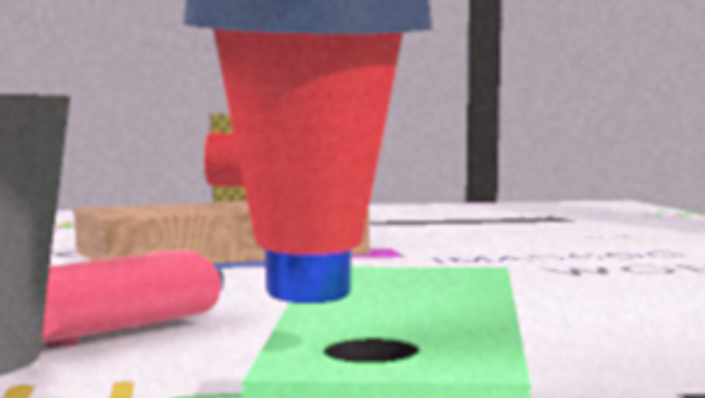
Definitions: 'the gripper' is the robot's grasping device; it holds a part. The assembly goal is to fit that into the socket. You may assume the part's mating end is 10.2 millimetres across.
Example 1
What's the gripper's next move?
Swing the part's tail end 3 degrees farther from the camera, pivoting on its tip. Shift the part 7.2 mm right. Then push it straight in.
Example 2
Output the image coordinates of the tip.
(308, 293)
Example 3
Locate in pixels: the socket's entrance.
(371, 350)
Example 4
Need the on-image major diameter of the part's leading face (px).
83
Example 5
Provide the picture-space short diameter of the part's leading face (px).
22
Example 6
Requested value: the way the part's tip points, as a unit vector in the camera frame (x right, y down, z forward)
[-0.02, 0.93, 0.37]
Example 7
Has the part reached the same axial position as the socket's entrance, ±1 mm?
no
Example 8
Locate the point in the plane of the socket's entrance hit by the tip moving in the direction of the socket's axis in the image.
(310, 351)
